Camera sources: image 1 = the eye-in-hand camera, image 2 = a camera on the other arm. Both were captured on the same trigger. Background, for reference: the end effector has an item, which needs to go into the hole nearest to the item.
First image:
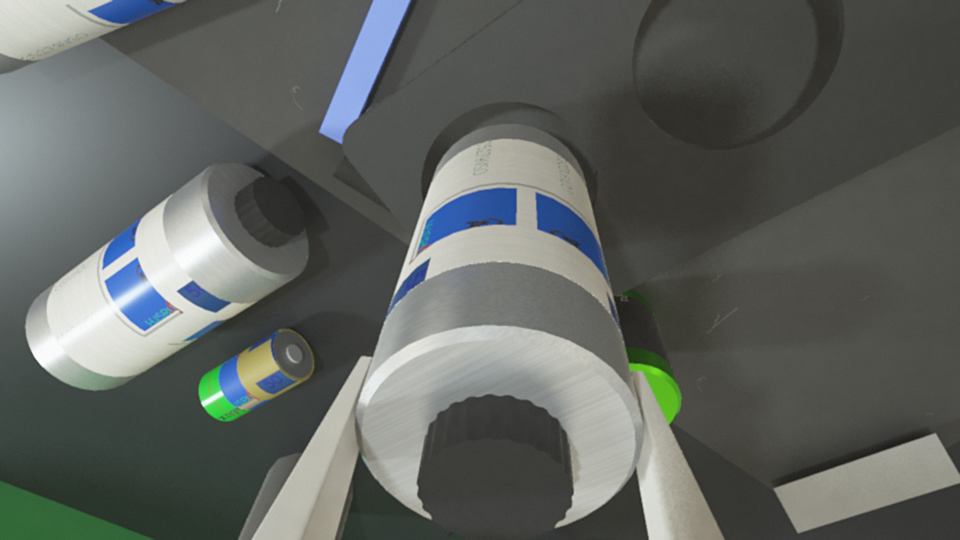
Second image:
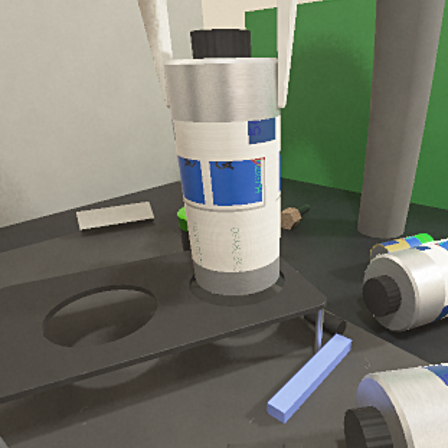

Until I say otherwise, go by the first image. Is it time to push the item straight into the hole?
Yes. It's lined up and straight, so guide it straight in.
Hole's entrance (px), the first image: (508, 189)
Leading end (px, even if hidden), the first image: (508, 198)
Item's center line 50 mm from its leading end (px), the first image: (505, 257)
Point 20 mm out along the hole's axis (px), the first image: (507, 210)
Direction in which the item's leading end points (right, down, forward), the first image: [0.06, -0.51, 0.86]
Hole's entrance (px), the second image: (237, 280)
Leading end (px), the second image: (237, 275)
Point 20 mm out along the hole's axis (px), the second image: (235, 256)
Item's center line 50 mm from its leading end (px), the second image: (233, 211)
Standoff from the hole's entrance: 0.24 cm
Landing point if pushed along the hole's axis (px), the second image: (238, 278)
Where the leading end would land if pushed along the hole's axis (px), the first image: (508, 195)
